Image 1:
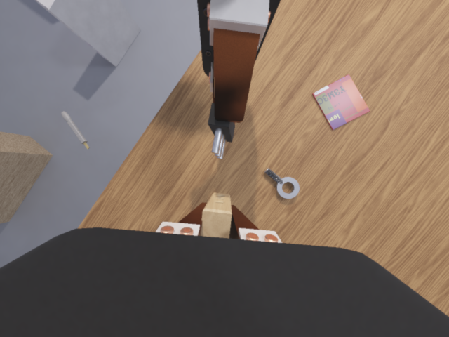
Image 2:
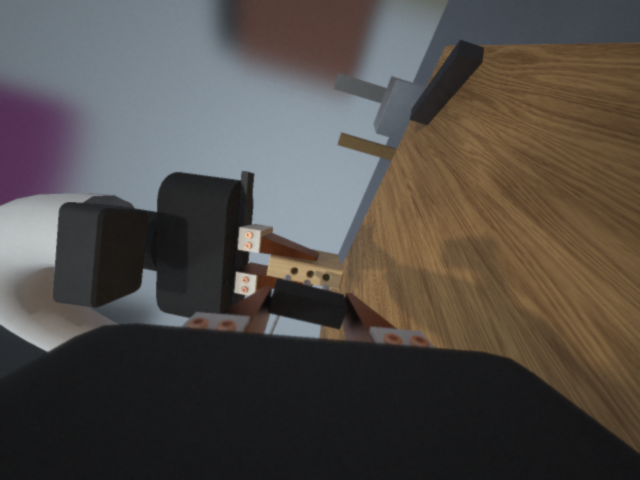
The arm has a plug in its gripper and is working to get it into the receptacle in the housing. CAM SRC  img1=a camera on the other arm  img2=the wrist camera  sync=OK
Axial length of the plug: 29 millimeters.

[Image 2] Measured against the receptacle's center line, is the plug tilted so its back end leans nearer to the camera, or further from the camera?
further
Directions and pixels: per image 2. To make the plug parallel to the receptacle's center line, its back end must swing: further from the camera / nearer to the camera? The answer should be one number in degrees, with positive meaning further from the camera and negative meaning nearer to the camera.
-5
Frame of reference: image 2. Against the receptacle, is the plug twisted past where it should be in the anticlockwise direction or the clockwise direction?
clockwise
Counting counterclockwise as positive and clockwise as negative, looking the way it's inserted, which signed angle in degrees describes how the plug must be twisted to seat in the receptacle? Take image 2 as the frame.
5°
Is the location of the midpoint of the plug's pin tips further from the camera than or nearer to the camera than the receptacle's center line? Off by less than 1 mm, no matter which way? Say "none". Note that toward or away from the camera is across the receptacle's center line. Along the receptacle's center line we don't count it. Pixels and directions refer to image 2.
nearer
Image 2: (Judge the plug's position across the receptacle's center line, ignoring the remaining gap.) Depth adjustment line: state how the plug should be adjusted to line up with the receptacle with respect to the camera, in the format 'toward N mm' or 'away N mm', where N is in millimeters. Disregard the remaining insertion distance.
away 5 mm
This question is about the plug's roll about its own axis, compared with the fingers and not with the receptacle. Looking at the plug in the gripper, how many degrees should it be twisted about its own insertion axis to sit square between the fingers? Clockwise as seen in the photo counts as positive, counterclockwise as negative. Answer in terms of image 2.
-11°
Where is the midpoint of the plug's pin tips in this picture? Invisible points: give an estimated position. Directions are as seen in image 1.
(217, 156)
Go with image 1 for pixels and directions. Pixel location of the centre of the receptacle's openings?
(220, 198)
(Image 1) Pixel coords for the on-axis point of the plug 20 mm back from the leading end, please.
(222, 128)
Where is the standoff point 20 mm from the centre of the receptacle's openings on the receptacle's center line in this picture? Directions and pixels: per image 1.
(223, 170)
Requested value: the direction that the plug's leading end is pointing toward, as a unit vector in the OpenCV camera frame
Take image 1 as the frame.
[-0.19, 0.98, -0.06]
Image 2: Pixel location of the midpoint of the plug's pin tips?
(307, 283)
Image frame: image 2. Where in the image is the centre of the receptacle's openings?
(310, 274)
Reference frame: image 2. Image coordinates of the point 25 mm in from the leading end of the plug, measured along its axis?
(308, 306)
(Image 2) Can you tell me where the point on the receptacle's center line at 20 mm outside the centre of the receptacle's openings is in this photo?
(310, 285)
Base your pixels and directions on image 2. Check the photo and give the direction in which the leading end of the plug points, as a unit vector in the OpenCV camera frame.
[-0.05, -0.28, 0.96]
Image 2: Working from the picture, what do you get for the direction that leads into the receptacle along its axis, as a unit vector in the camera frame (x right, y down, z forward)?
[-0.01, -0.19, 0.98]
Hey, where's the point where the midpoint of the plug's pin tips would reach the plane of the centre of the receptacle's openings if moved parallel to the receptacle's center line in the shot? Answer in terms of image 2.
(308, 267)
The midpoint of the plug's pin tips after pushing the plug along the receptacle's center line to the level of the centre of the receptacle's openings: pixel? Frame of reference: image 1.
(213, 198)
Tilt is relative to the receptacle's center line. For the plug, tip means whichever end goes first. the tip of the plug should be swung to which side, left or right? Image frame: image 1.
right
